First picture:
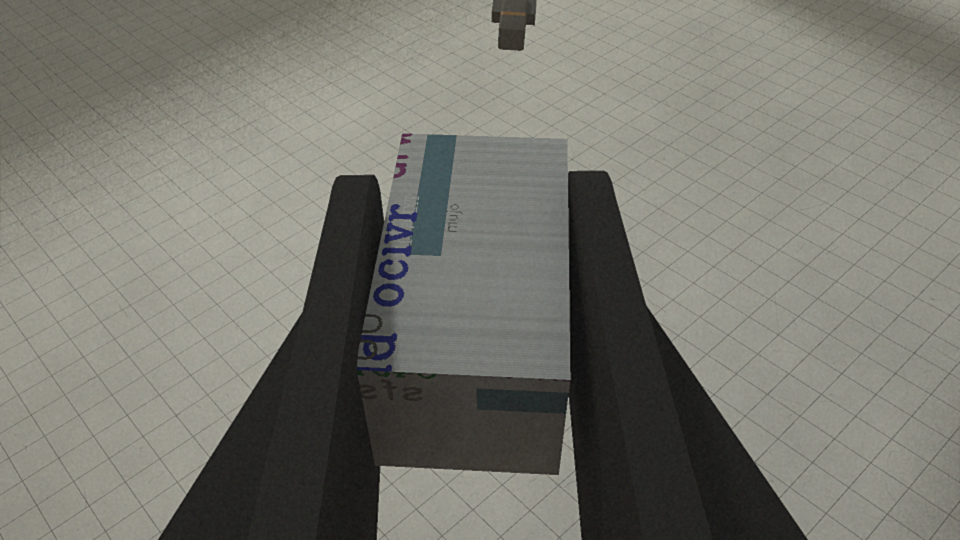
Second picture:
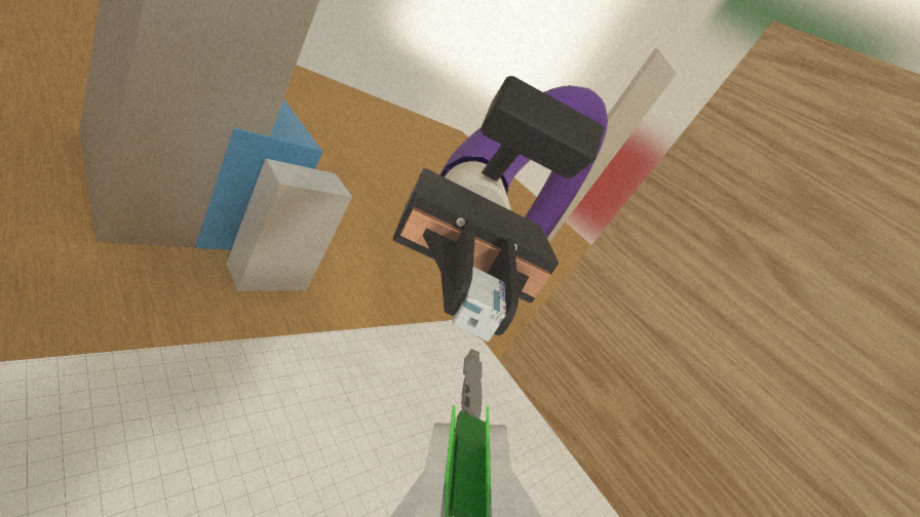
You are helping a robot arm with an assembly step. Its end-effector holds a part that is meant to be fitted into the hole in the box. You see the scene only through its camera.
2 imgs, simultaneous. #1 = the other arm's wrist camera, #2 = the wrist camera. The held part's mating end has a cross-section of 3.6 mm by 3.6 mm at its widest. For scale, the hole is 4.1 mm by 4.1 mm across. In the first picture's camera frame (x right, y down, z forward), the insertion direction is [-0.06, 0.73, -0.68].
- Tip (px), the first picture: (511, 40)
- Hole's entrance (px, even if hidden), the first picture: (499, 198)
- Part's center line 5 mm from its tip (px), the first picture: (513, 17)
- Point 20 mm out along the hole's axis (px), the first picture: (506, 98)
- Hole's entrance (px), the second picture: (472, 322)
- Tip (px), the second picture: (473, 354)
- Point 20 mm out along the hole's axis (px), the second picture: (470, 349)
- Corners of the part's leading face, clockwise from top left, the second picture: (471, 347), (479, 352), (475, 359), (466, 355)
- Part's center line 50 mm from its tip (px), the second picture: (469, 452)
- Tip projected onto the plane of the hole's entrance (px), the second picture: (476, 315)
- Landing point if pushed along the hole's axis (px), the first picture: (502, 173)
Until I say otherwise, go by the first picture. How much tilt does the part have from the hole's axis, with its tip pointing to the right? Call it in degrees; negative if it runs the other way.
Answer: -1
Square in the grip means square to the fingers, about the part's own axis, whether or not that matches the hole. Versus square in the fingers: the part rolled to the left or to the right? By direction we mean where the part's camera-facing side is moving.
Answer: Left
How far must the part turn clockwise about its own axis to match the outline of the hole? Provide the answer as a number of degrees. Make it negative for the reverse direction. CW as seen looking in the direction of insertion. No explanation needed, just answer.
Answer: 2
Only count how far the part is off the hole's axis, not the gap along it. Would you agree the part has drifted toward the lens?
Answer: Yes
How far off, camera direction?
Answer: 4.0 mm too close to the camera.
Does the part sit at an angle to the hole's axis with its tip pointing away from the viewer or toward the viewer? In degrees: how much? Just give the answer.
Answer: Away, 6°
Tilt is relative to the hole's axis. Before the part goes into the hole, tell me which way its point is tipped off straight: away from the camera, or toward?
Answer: Away
